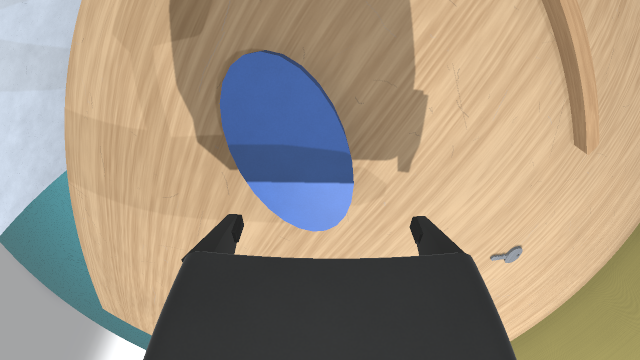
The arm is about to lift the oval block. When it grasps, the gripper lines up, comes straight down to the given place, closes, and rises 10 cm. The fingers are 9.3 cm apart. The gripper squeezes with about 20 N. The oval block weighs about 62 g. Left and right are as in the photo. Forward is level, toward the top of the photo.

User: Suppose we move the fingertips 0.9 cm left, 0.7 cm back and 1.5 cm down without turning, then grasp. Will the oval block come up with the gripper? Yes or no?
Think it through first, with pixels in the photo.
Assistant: Open fingertips: (237, 212) and (388, 214)
Their height above the table: 1.5 cm
Way in: clear.
Between the pads: nothing. They close 0.2 cm short of it.
Answer: No

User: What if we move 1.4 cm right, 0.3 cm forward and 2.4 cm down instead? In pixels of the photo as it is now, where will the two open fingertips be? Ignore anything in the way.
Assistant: (273, 190) and (421, 192)

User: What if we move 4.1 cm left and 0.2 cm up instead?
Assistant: (179, 219) and (338, 226)
